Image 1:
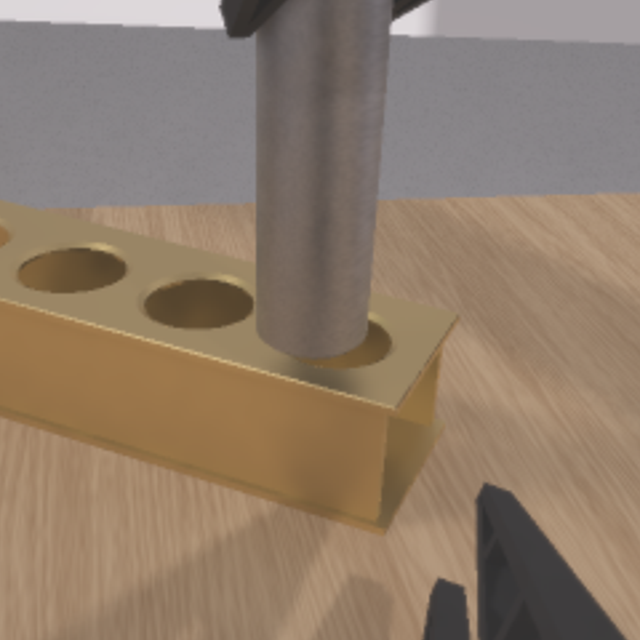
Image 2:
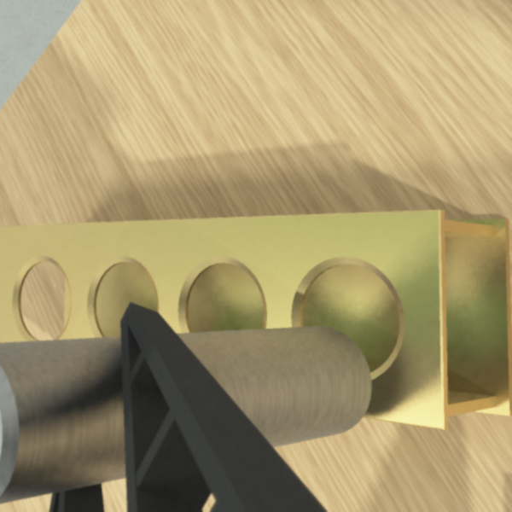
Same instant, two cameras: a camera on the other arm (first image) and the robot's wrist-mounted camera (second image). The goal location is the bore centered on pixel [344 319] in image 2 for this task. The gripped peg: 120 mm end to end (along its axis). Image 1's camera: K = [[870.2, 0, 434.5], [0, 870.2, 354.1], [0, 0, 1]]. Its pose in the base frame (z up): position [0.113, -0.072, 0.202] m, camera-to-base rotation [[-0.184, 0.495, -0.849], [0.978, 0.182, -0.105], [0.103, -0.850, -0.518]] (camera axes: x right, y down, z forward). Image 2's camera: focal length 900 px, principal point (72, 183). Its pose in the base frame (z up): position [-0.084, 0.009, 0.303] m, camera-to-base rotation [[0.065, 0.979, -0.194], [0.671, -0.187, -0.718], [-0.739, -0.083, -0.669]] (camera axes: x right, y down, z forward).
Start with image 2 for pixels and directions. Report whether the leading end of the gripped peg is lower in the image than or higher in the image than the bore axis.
Lower

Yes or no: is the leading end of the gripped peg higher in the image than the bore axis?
No

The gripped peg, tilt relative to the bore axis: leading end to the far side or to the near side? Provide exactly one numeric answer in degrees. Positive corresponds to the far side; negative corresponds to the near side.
0

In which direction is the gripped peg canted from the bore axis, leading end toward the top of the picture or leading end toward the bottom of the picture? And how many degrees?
0 degrees
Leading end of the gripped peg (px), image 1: (311, 333)
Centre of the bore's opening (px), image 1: (336, 335)
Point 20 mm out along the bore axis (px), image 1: (340, 270)
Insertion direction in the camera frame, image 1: [-0.10, 0.85, 0.52]
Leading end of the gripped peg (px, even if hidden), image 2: (326, 379)
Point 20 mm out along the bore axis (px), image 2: (303, 321)
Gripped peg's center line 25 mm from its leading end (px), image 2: (272, 386)
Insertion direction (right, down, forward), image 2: [0.74, 0.08, 0.67]
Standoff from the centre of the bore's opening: 8.4 mm
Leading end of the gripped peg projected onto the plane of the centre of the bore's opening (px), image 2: (343, 377)
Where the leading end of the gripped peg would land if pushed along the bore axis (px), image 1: (310, 361)
